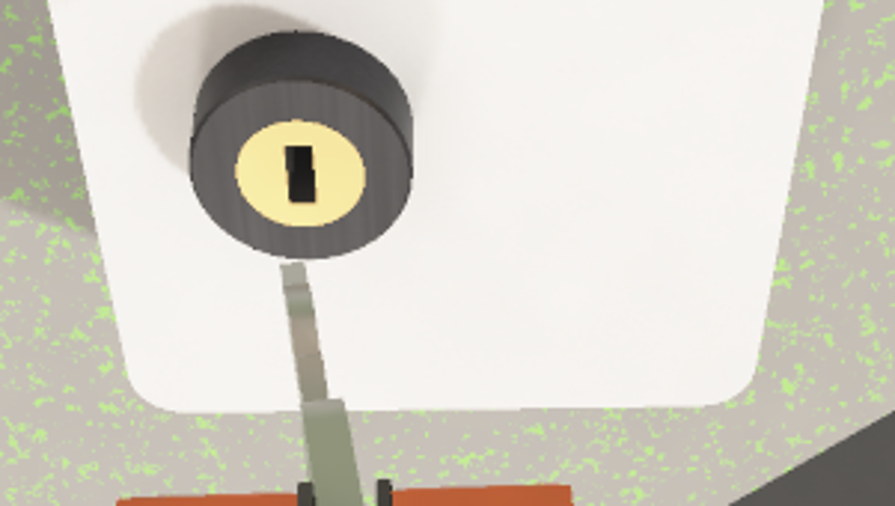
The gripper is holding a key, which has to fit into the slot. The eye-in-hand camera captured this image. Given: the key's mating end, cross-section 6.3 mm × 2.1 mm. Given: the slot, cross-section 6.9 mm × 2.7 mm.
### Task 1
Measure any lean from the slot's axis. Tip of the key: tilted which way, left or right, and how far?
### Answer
9° to the left
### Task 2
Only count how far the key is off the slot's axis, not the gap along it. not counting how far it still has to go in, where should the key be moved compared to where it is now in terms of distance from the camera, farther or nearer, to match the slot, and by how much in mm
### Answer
farther, 5 mm
